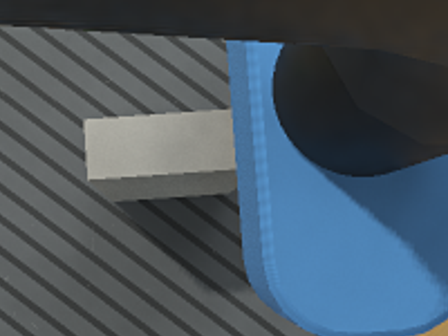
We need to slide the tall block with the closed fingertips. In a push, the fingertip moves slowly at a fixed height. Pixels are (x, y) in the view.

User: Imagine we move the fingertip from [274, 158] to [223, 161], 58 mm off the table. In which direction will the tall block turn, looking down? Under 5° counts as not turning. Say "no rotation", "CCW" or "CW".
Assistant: no rotation
